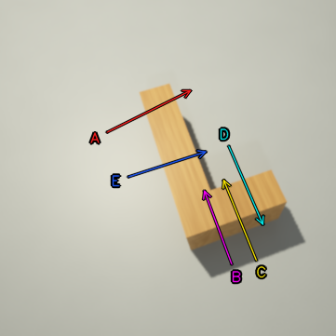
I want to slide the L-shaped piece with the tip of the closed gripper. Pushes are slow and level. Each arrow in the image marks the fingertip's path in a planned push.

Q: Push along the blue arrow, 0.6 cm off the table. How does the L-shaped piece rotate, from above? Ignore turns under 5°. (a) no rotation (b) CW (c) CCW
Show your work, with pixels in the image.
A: The push goes from [128, 176] to [205, 151].
In the image, it goes mostly right.
The center of mass is at [196, 173]. Projected to the push's height, it's at [197, 179].
The push's line passes above the center of mass.
Pushing right, above the center of mass, turns it clockwise.
Answer: b
